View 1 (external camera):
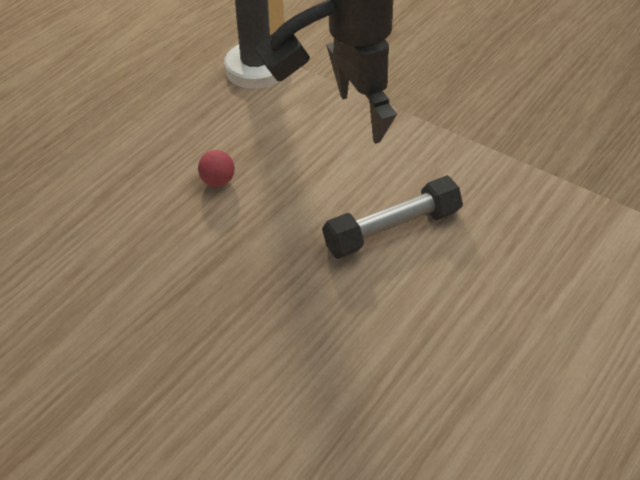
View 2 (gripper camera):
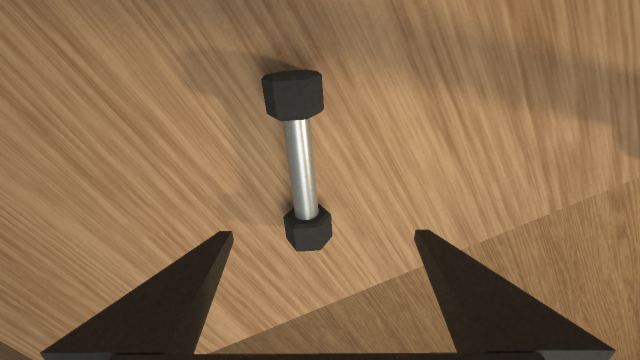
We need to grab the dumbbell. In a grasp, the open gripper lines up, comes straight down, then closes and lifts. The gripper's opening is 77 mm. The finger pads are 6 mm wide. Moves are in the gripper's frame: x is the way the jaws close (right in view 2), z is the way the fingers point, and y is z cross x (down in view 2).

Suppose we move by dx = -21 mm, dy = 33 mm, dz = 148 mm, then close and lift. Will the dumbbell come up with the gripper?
Yes
